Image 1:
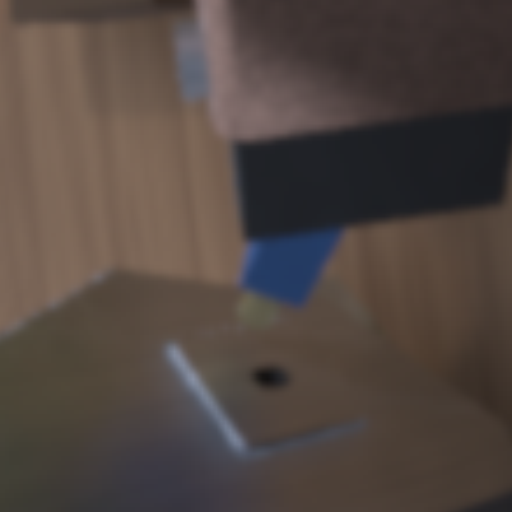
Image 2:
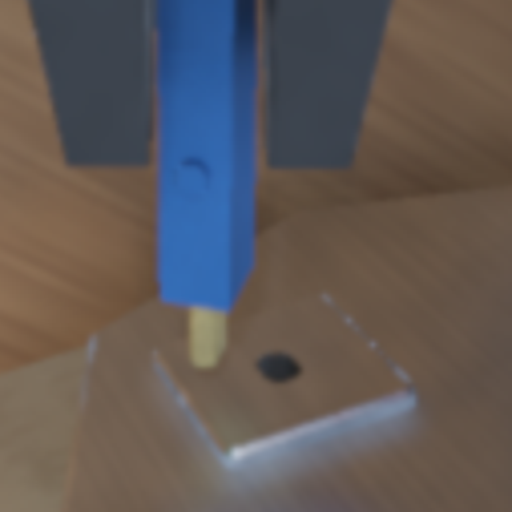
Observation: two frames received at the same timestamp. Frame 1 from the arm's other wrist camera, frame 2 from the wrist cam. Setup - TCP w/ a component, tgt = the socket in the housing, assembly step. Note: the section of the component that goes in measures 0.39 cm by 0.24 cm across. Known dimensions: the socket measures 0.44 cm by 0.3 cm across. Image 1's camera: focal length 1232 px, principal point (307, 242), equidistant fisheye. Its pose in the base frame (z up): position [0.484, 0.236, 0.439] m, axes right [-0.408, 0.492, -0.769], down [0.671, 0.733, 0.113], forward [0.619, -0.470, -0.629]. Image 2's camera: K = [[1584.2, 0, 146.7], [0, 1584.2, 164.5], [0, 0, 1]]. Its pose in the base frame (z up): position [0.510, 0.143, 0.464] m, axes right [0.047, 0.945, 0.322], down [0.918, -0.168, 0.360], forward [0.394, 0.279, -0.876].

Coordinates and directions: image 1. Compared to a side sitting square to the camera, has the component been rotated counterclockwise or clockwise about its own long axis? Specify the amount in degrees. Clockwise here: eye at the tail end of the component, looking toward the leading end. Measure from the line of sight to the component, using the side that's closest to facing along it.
Can't tell exactly from this view: somewhere between 20° clockwise and 25° counterclockwise. I'd look again from closer, or from another side.
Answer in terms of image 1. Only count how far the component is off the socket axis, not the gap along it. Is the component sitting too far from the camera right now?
Yes
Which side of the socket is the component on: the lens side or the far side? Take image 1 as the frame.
the far side
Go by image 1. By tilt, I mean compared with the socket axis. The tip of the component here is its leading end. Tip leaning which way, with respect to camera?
Away from the camera.
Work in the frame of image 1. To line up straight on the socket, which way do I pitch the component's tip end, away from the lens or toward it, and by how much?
Toward the lens, 9°
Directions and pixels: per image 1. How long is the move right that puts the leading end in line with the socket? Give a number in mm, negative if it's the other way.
+4.2
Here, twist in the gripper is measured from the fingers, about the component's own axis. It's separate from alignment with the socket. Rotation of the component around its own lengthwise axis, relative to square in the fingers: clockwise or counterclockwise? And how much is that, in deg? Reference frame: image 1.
Hard to tell from this view: somewhere between 27° clockwise and 1° counterclockwise. I'd look again from closer, or from another side.
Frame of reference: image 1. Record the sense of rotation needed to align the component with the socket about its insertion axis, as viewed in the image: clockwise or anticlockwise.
anticlockwise
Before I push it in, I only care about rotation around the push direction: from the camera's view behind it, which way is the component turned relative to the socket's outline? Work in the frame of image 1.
Clockwise
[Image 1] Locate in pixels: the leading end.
(253, 319)
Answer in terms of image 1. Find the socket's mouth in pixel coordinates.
(271, 377)
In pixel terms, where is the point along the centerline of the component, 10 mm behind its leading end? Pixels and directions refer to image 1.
(284, 258)
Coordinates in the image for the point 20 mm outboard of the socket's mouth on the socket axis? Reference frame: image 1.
(341, 230)
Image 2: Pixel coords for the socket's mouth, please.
(278, 366)
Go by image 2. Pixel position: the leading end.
(207, 356)
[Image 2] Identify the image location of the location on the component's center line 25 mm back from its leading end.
(208, 60)
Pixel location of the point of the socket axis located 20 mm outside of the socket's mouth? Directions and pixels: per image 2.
(243, 139)
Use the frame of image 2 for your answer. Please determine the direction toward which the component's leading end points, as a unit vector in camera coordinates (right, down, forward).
[0.01, 0.88, 0.47]
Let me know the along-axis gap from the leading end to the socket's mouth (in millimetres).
3.0 mm
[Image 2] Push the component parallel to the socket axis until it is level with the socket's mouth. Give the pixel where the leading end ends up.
(212, 388)
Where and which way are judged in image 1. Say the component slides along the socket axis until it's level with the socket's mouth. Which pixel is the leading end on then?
(243, 340)
